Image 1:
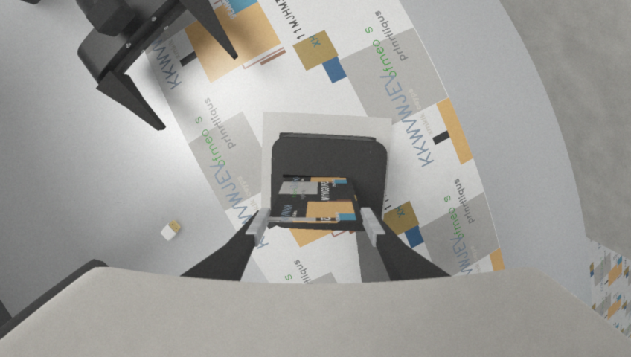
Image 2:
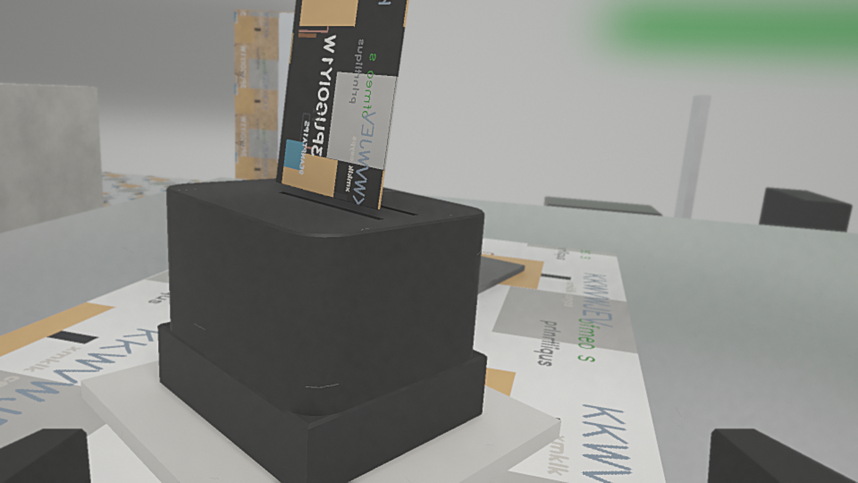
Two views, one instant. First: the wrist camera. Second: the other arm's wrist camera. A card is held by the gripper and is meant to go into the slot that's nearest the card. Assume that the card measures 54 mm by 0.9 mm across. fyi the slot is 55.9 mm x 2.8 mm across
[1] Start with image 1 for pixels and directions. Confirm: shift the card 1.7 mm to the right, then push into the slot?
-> No. That move goes the wrong way. Tilt the card's back end 6° toward the top of the picture, pivoting on its tip. Twist it 3° clockwise, as seen from its back end. Shift the card 1.7 mm to the left. Then slide it straight in.
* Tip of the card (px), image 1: [317, 177]
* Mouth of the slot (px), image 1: [315, 177]
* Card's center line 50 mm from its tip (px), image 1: [316, 199]
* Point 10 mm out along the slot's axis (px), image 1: [315, 179]
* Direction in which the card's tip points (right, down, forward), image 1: [0.02, -0.29, 0.96]
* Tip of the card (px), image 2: [323, 194]
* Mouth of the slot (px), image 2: [326, 204]
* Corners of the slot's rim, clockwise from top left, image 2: [277, 192], [284, 191], [385, 219], [378, 219]
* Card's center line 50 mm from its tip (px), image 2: [342, 44]
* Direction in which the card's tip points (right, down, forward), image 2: [-0.15, 0.97, 0.17]
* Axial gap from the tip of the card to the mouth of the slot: 3.1 mm
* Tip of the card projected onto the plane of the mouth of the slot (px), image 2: [323, 203]
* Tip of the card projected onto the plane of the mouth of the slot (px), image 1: [317, 177]
